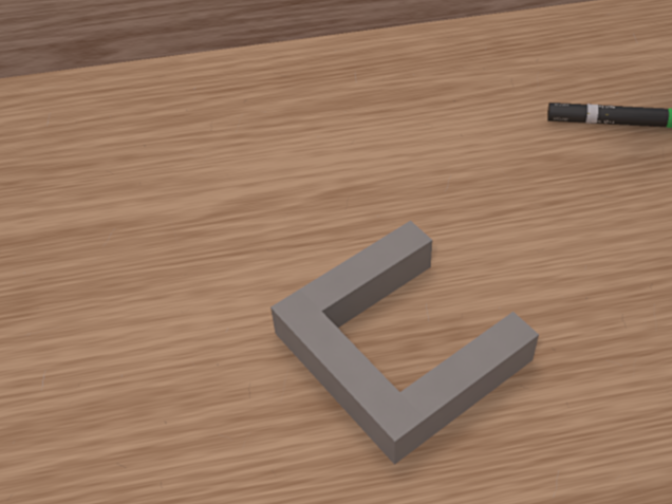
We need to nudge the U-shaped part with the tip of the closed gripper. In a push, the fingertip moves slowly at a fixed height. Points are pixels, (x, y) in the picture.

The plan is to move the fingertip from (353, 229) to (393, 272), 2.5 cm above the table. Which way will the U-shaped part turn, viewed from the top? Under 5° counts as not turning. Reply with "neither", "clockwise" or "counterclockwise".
clockwise
